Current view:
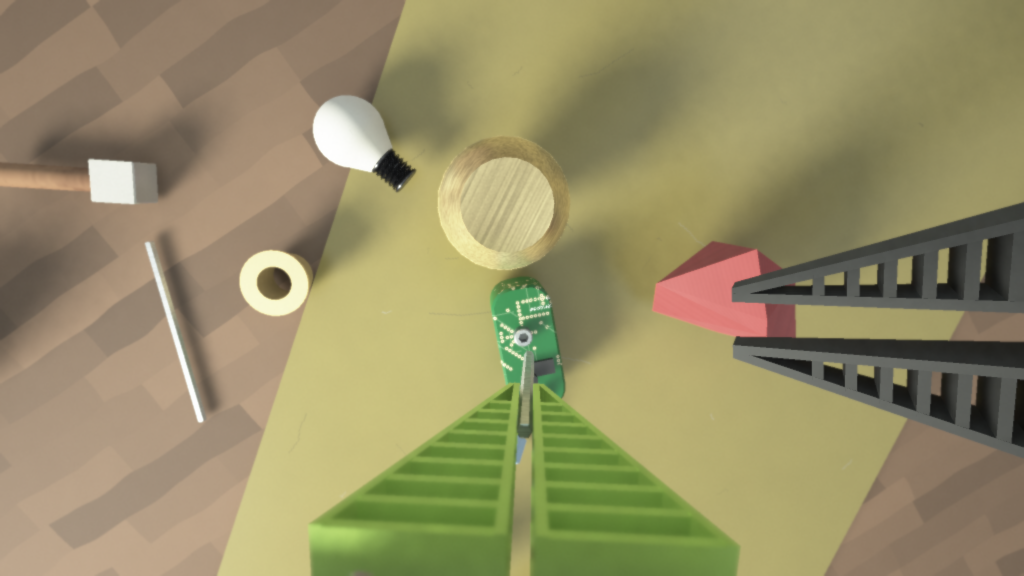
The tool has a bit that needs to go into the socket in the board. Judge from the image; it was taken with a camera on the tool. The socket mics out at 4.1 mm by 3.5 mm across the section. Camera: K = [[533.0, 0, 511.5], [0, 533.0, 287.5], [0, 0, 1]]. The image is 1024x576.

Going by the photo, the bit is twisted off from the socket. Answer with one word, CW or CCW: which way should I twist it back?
CCW
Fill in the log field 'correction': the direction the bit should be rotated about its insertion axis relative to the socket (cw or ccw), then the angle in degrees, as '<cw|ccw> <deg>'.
ccw 12
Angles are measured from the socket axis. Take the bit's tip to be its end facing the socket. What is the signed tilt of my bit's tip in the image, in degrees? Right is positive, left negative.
4°
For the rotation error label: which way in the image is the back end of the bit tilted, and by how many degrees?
Left, 4°
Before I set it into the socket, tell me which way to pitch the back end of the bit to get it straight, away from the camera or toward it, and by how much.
Away from the camera by 8°
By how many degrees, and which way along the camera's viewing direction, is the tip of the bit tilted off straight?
8° away from the camera
